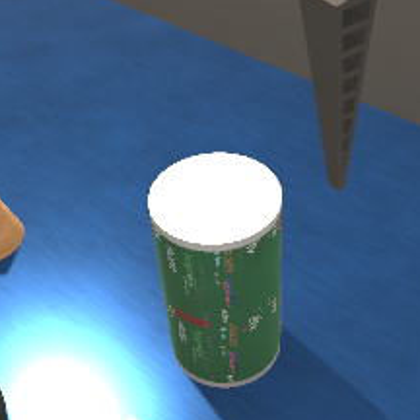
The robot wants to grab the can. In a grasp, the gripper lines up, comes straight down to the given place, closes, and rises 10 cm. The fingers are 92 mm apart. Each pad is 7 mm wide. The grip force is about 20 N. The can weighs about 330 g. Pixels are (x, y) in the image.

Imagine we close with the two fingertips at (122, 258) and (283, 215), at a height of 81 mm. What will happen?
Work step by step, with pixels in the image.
Way in: clear.
The fingers overlap it by 41 mm from their tips.
Width at the pads: 63 mm
Once gripped, the pads press on it about 15° from head-on.
Weight: about 330 g
Center of mass: (221, 276), 14 mm horizontally from the middle of where it's gripped
The pads can hold that.
Answer: It's held firmly, and lifts cleanly.
